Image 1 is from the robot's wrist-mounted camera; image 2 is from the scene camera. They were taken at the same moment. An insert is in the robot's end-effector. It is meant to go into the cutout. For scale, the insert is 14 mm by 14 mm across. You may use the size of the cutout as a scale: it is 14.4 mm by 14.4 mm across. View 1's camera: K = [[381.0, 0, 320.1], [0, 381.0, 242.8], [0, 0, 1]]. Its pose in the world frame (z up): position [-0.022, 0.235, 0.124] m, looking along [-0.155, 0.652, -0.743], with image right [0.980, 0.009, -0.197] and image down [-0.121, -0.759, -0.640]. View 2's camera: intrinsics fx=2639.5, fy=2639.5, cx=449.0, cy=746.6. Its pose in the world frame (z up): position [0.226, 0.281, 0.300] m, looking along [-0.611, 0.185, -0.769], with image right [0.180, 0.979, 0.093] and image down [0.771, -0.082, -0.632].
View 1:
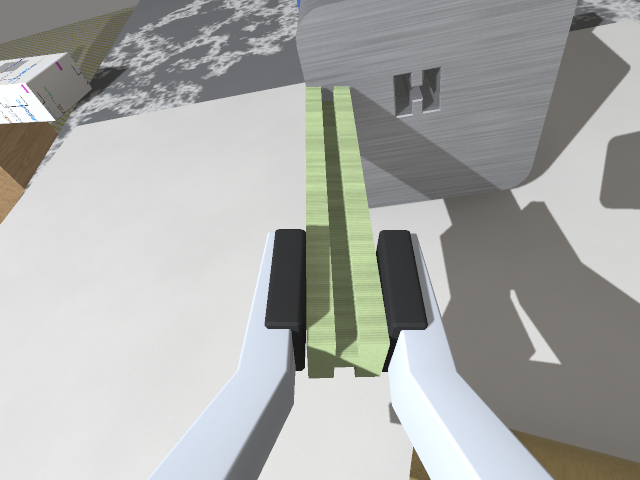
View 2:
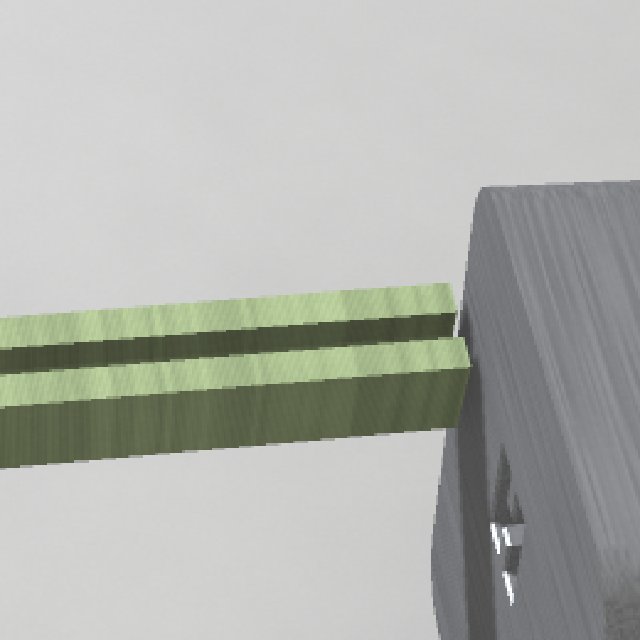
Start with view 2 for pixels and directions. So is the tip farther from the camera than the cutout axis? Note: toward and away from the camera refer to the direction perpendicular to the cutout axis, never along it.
Yes

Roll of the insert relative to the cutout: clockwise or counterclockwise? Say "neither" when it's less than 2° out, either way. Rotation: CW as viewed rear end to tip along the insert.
Clockwise

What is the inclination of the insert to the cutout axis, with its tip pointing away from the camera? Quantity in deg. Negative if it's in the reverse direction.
1

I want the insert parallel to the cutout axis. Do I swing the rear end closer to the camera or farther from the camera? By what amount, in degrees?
1° farther
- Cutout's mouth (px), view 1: (417, 93)
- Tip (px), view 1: (327, 106)
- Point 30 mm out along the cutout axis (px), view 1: (434, 148)
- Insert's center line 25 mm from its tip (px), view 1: (330, 151)
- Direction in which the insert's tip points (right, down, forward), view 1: [-0.03, -0.76, 0.65]
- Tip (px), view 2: (453, 355)
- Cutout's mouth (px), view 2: (506, 523)
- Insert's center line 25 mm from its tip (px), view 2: (271, 370)
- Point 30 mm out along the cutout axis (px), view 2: (277, 539)
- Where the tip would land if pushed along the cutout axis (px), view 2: (466, 355)
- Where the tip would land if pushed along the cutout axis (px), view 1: (327, 104)

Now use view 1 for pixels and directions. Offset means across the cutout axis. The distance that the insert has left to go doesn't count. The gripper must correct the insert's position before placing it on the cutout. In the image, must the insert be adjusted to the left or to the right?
To the right

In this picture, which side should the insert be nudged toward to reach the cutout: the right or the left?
It should be nudged toward the right.
